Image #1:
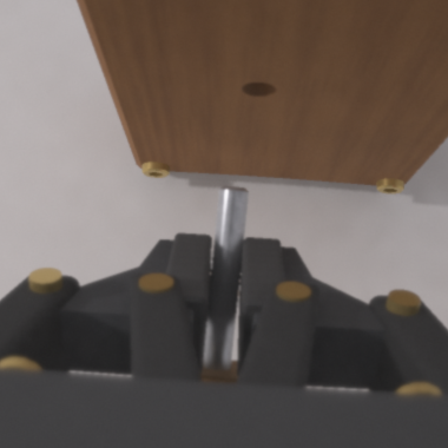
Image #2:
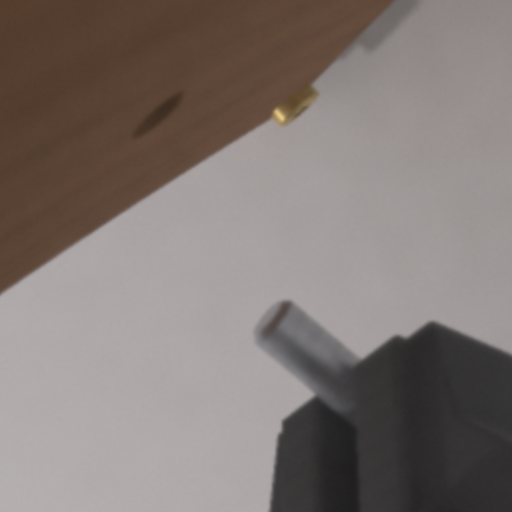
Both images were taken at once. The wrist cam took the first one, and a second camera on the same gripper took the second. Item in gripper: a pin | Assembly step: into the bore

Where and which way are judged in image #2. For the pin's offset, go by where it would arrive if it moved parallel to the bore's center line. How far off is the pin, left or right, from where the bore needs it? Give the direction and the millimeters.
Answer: 4.3 mm left
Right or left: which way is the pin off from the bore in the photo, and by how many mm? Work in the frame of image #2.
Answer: Left, 4.3 mm
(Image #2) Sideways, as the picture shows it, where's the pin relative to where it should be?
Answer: Too far left
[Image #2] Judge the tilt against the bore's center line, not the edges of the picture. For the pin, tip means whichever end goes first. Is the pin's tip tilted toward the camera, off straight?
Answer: Yes.
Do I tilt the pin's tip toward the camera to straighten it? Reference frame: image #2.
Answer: No.
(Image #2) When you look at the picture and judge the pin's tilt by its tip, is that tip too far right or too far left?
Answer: The tip is too far left.
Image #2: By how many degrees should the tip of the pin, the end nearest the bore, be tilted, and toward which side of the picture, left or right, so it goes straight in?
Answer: 8.3° to the right
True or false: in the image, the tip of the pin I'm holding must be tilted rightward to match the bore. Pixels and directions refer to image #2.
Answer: True
